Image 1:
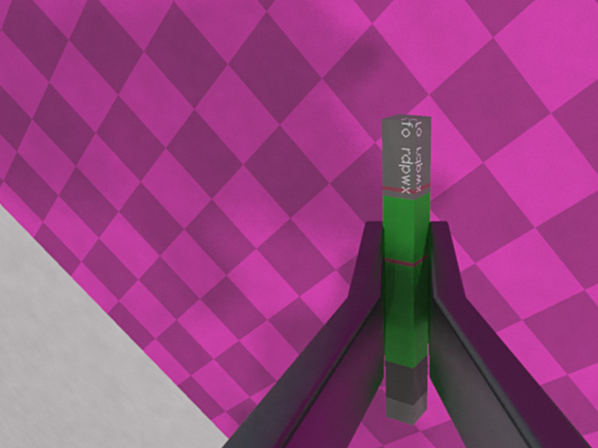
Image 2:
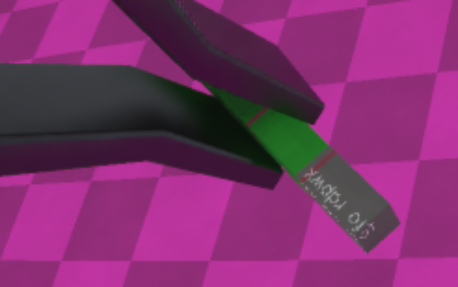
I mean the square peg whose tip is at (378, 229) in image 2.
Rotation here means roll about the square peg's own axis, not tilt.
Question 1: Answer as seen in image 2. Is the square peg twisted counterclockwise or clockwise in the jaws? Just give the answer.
clockwise
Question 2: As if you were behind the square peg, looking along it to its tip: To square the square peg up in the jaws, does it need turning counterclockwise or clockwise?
clockwise
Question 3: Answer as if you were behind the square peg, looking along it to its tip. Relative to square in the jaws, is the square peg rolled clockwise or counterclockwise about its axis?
counterclockwise
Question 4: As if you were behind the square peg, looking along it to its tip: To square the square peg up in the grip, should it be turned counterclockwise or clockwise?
clockwise
